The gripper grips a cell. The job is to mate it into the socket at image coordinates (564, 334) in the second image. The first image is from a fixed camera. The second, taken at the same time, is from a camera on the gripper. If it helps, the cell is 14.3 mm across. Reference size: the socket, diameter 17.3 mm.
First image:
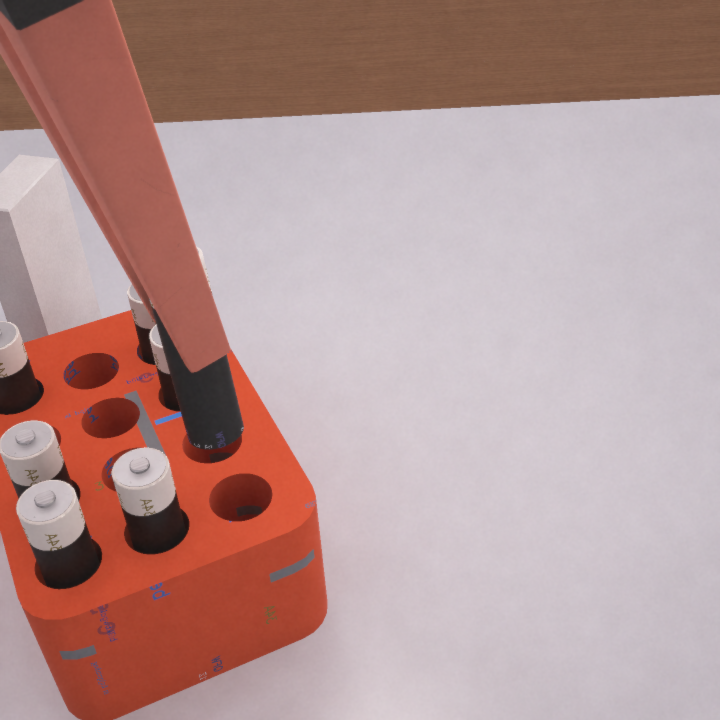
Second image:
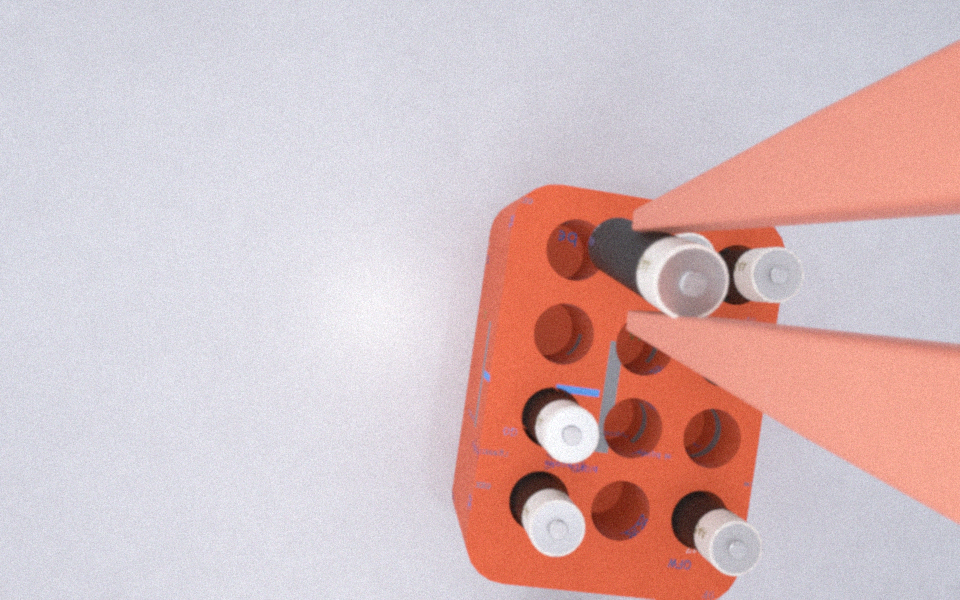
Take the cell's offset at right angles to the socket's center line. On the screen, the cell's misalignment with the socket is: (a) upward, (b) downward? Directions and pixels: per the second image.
(a) upward

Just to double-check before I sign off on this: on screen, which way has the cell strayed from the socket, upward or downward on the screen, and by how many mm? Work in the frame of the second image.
Upward, 23.5 mm

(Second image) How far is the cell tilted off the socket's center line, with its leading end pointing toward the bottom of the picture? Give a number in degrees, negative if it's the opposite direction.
-10

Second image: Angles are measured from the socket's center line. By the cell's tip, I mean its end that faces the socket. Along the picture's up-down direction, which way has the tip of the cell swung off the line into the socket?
Upward

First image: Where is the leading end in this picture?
[216, 433]

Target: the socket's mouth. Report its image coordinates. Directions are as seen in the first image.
[212, 441]

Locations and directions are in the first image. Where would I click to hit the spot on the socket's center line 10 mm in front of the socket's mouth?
[207, 416]

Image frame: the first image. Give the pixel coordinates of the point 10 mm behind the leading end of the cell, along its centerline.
[208, 401]

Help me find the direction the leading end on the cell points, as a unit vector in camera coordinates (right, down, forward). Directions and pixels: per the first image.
[0.13, 0.84, 0.53]

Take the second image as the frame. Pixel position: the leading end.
[616, 246]

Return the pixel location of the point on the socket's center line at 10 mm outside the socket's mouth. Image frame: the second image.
[572, 336]

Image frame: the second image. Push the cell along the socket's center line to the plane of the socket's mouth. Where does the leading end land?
[588, 249]

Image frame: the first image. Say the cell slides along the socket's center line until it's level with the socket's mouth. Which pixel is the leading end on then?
[229, 502]

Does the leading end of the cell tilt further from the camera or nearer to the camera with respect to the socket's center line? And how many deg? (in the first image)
nearer, 10°

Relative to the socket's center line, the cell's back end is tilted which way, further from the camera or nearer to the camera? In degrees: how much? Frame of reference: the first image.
further, 10°
